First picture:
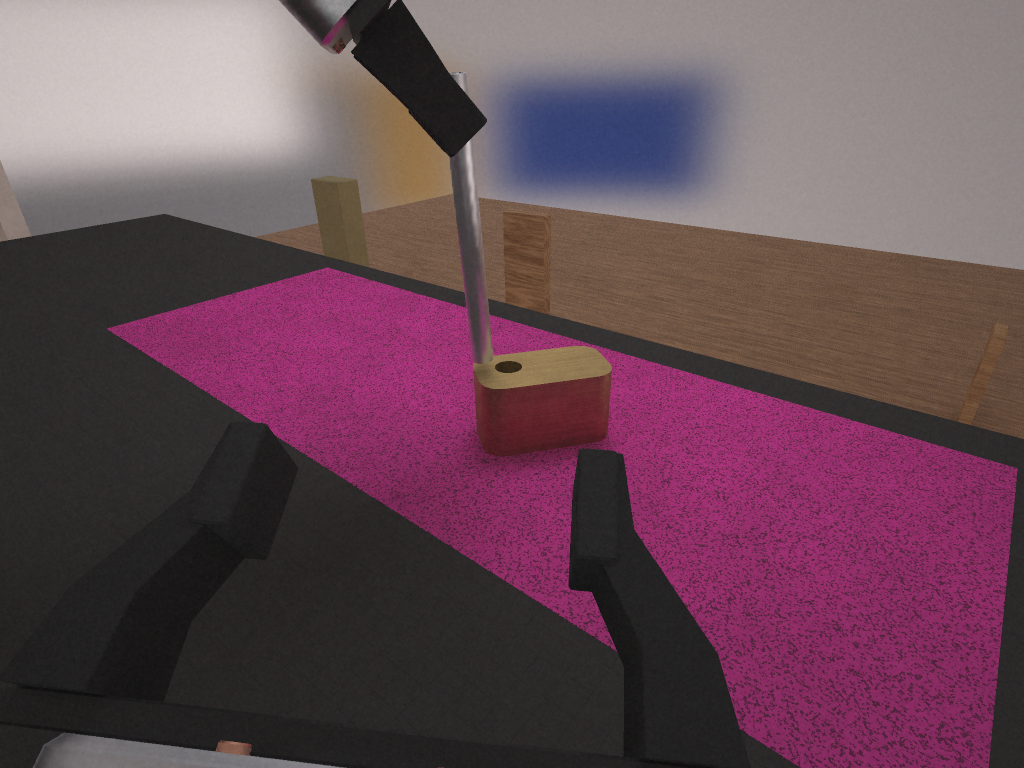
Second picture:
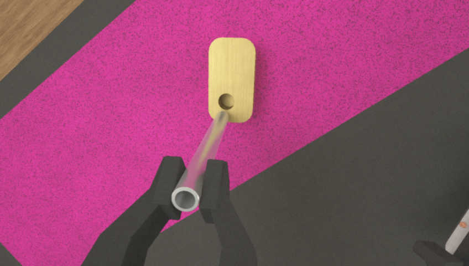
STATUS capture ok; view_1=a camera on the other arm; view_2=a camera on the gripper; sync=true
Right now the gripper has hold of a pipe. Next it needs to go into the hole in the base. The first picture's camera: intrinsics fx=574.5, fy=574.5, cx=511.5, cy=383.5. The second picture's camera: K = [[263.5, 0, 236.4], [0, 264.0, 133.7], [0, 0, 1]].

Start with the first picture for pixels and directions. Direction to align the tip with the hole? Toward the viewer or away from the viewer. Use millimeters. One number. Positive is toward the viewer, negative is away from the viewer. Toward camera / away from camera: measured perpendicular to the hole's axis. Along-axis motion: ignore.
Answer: -0.1
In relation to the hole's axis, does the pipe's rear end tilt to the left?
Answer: Yes
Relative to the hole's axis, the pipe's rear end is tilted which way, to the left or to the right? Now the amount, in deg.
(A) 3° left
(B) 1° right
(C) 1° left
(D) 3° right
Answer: A
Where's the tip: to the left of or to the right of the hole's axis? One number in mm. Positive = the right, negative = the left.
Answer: -14.0
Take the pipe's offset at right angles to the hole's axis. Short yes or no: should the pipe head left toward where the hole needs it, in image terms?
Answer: No
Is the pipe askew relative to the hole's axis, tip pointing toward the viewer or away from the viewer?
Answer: Away
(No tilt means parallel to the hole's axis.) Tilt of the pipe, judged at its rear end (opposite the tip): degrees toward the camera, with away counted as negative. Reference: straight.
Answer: 3°
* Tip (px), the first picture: (482, 358)
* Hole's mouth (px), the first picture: (508, 366)
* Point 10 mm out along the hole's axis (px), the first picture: (508, 350)
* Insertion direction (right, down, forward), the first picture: [0.02, 0.88, 0.47]
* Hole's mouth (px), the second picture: (226, 101)
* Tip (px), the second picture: (222, 117)
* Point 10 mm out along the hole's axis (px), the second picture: (224, 103)
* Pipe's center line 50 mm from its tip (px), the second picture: (214, 133)
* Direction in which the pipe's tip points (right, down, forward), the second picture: [0.06, -0.30, 0.95]
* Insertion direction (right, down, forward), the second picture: [0.10, -0.25, 0.96]
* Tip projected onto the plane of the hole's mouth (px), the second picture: (223, 116)
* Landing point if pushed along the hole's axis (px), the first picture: (483, 367)
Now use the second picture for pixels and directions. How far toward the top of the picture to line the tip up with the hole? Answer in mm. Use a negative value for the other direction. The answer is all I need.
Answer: 13.6
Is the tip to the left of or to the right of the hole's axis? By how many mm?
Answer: Left, 3.1 mm
